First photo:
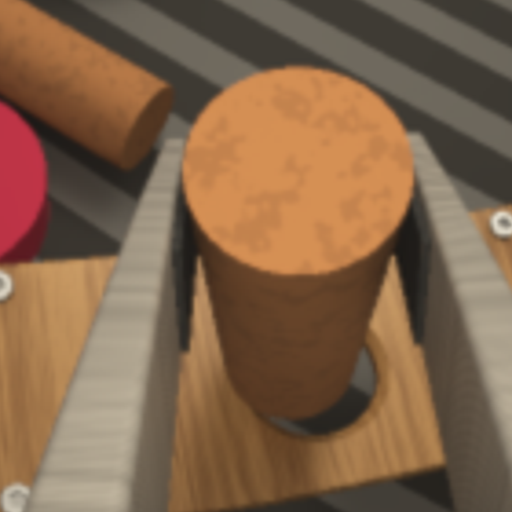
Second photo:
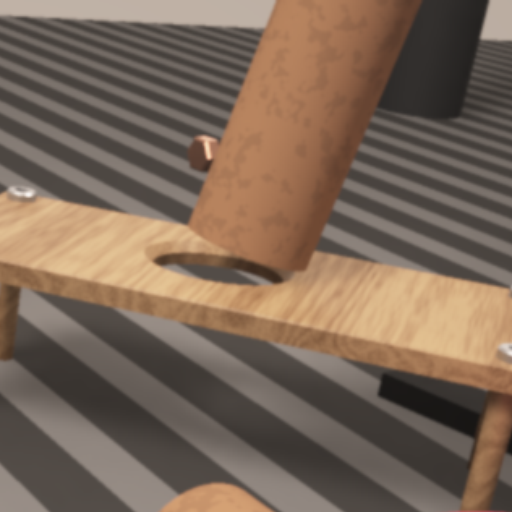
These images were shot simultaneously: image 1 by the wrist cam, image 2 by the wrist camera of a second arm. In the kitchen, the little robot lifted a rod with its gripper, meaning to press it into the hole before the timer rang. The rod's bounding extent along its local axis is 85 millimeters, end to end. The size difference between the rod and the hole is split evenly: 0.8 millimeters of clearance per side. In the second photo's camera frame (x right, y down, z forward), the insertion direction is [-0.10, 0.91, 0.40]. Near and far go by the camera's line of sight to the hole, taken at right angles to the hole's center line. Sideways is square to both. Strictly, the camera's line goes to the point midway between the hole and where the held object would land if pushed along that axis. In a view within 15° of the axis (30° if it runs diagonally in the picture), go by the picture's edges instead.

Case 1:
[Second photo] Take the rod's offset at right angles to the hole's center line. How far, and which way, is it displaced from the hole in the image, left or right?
5 mm right
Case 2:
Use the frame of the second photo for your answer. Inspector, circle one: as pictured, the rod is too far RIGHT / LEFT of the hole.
Right
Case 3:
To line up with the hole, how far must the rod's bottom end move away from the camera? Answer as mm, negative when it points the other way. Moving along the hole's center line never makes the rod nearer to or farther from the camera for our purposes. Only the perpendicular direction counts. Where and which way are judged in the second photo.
3
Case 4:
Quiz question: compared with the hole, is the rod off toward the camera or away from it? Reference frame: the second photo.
Toward it
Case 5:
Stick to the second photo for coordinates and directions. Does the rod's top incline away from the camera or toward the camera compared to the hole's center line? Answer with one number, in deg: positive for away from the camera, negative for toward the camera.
4
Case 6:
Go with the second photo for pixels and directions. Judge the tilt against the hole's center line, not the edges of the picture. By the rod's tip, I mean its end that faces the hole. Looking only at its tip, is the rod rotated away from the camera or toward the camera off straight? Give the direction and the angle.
Toward the camera, 4°
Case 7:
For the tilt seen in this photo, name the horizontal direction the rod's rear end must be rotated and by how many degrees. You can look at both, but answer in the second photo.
Left, 12°
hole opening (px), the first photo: [313, 368]
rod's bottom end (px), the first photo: [289, 356]
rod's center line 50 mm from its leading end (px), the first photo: [293, 271]
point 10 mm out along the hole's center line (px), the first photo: [324, 349]
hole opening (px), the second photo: [219, 262]
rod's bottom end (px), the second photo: [247, 246]
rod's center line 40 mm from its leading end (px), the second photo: [327, 51]
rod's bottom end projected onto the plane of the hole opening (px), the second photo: [243, 269]
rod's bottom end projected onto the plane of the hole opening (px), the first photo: [285, 365]
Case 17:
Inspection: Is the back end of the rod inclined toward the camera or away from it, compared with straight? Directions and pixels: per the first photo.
The back end is inclined 11° toward the camera.
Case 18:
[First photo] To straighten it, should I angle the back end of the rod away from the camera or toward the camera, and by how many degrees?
Away from the camera, 11 degrees
